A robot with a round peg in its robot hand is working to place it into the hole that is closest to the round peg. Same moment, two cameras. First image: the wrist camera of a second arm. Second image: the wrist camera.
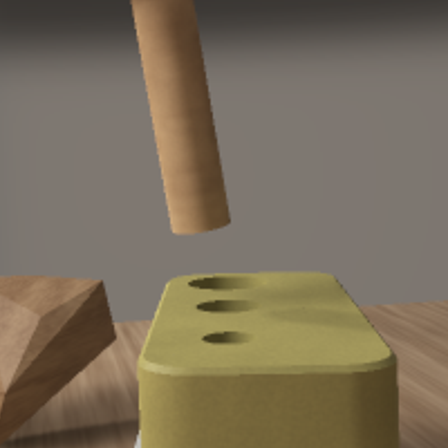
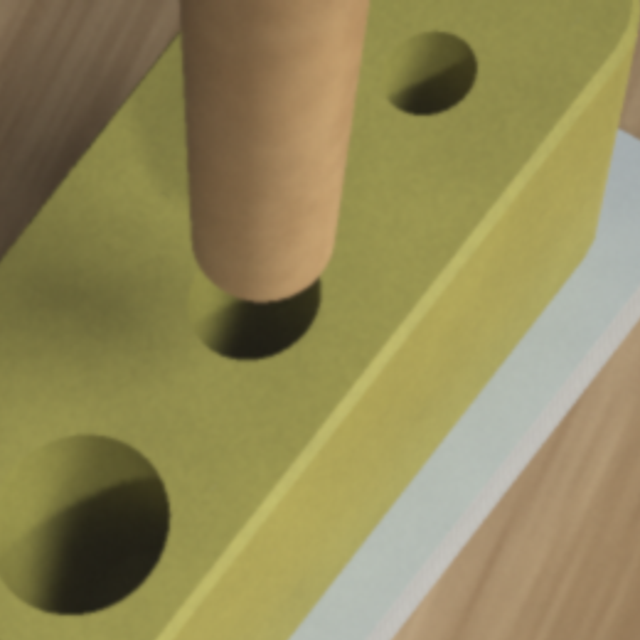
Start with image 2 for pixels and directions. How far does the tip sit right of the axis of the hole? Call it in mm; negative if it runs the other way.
2.4
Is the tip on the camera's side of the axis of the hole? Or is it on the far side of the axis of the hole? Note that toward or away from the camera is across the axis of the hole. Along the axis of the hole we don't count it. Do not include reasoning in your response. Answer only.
camera's side
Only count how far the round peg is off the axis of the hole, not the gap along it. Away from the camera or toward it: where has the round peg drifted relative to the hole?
Toward it
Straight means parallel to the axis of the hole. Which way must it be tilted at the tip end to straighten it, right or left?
right
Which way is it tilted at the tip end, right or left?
left
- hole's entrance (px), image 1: (228, 306)
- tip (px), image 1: (201, 226)
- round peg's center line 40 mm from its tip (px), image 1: (169, 43)
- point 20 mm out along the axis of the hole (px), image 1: (225, 214)
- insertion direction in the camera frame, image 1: [0.04, 1.00, 0.05]
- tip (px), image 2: (262, 235)
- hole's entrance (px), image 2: (253, 297)
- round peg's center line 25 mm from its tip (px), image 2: (272, 27)
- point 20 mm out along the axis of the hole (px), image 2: (220, 180)
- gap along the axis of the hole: 17.4 mm
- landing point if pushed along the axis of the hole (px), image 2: (286, 331)
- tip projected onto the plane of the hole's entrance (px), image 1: (204, 305)
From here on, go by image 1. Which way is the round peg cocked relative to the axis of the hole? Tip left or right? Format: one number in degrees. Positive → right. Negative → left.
8
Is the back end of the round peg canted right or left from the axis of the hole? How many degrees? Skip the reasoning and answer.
left, 8°
